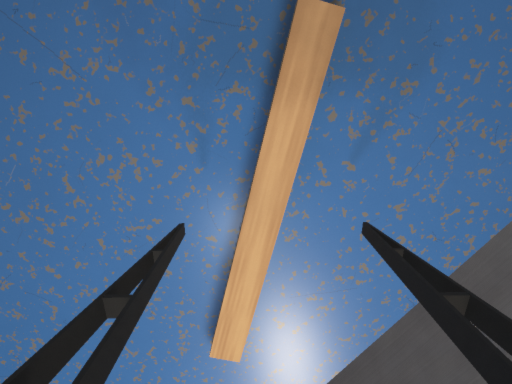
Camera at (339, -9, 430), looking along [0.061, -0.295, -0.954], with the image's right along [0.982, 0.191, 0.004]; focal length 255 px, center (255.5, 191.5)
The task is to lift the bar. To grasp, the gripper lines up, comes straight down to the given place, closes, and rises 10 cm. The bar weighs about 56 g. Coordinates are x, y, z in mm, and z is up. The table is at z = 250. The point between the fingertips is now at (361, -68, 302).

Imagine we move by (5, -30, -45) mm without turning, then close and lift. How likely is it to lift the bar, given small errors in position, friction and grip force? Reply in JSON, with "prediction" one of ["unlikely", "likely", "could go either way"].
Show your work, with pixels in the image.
Open fingertips: (203, 239) and (332, 238)
Their height above the table: 7 mm
Way in: clear.
The fingers overlap it by 5 mm from their tips.
Width at the pads: 28 mm
Once gripped, the pads press on it about 10° from head-on.
Weight: about 56 g
Center of mass: (262, 216), 19 mm horizontally from the middle of where it's gripped
The pads can hold that.
Answer: {"prediction": "likely"}

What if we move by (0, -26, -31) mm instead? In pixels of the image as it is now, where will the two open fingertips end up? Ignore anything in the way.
(192, 243) and (332, 242)

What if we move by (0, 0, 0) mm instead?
(184, 228) and (361, 227)
